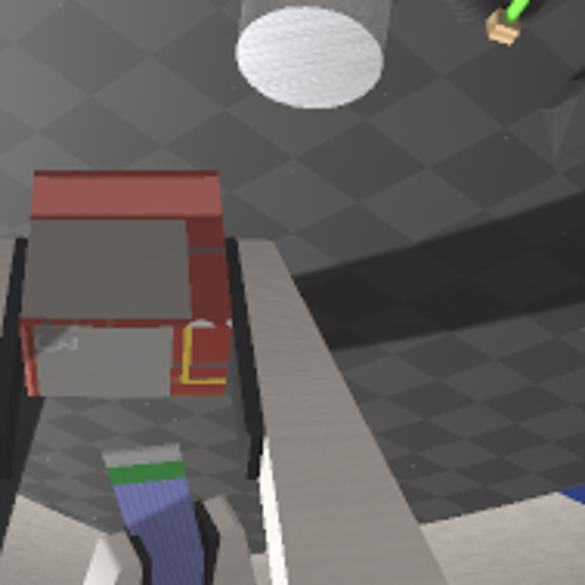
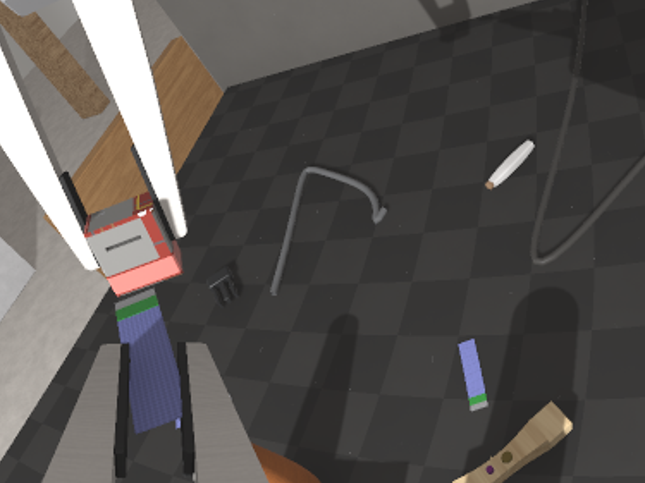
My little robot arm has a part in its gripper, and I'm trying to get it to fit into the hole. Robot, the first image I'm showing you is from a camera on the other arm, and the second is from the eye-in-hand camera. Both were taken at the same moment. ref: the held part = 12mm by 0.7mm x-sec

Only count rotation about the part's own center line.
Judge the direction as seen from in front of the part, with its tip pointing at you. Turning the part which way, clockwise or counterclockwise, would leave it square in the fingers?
Counterclockwise
